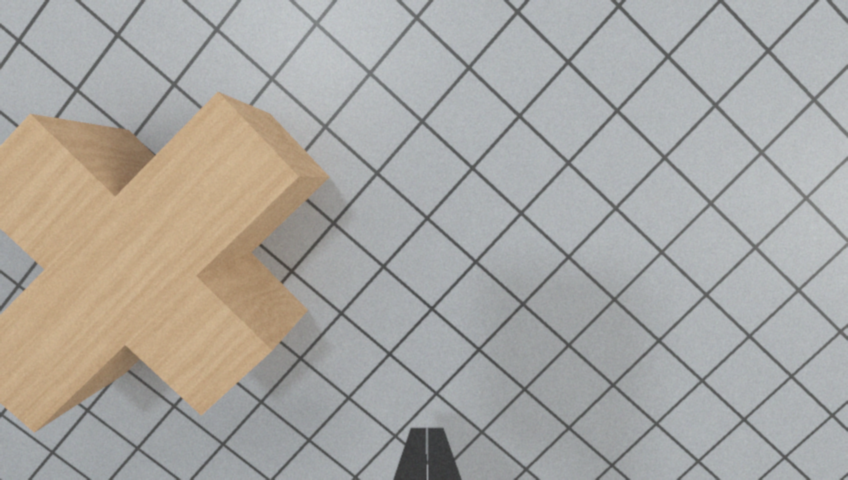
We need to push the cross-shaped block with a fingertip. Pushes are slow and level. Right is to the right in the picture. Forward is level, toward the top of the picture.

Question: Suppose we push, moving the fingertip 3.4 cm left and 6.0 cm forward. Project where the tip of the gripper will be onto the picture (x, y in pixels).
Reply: (249, 163)

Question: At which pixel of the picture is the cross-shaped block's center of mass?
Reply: (162, 259)

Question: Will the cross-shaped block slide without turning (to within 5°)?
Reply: No
